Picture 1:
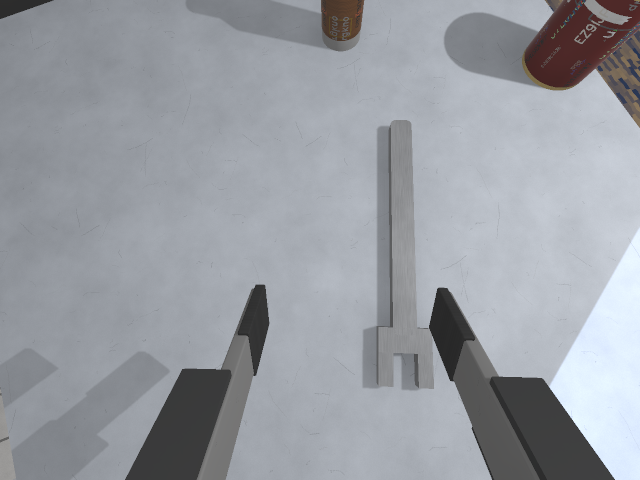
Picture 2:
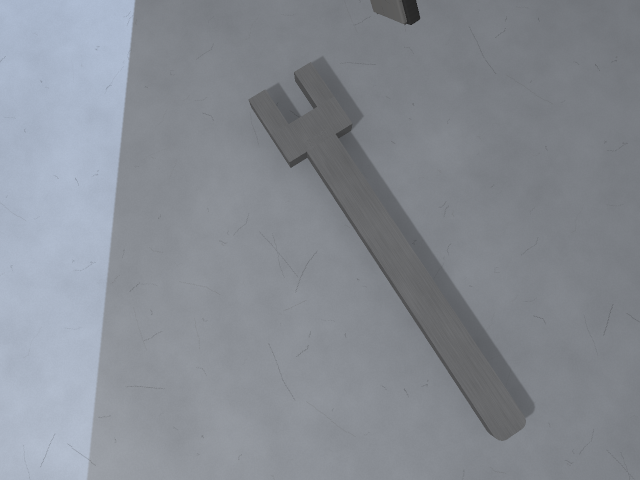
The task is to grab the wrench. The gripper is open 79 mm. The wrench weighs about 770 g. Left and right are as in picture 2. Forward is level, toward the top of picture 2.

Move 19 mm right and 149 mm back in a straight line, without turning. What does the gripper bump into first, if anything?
Nothing
